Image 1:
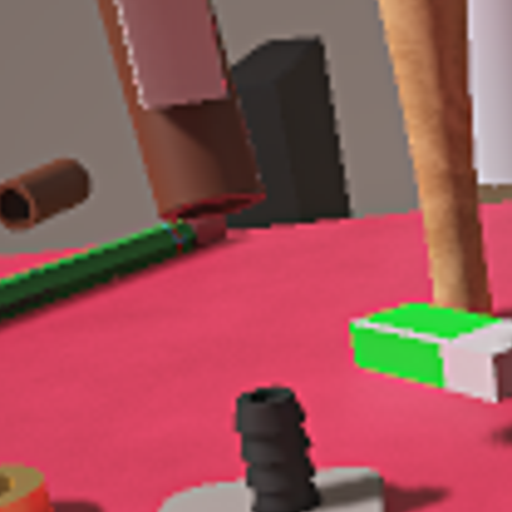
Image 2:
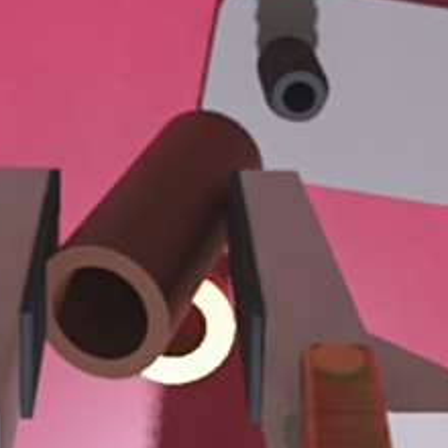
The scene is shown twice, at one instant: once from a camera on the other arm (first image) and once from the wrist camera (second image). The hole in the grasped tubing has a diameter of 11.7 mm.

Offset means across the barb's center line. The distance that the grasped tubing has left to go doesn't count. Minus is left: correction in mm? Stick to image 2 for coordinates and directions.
16.1 mm
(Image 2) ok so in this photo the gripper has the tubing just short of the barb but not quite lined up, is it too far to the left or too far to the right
too far to the left
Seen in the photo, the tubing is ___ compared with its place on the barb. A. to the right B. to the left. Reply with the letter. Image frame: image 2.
B
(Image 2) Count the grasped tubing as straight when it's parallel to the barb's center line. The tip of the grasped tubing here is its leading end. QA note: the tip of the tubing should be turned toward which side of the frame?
Left
